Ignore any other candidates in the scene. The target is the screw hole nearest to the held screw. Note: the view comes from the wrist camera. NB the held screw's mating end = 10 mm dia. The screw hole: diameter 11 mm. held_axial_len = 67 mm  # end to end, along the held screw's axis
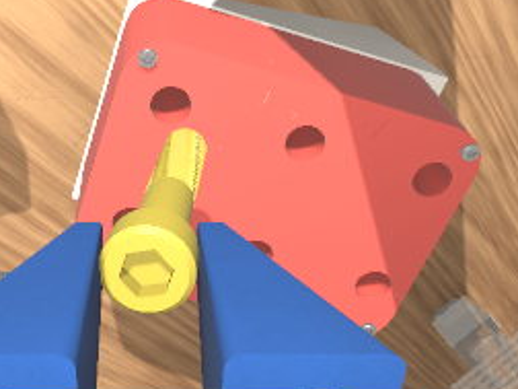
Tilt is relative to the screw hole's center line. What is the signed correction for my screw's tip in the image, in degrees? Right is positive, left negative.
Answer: -6.8°
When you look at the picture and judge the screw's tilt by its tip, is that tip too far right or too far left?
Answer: The tip is too far right.
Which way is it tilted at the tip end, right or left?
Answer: right
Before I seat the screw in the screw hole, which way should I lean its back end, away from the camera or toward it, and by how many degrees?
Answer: Away from the camera, by 9.7 degrees.
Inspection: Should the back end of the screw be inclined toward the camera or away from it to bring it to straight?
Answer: The back end should be inclined 9.7° away from the camera.
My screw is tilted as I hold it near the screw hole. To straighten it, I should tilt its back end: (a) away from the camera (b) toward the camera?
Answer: a
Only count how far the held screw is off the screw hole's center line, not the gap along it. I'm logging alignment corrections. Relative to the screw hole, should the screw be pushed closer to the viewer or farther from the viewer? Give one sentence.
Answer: It should be pushed farther from the viewer.
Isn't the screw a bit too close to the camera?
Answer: Yes
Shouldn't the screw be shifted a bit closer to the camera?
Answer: No
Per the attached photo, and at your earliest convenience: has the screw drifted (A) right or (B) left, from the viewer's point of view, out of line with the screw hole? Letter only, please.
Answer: A
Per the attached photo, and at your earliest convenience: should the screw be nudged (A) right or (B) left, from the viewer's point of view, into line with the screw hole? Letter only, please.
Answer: B
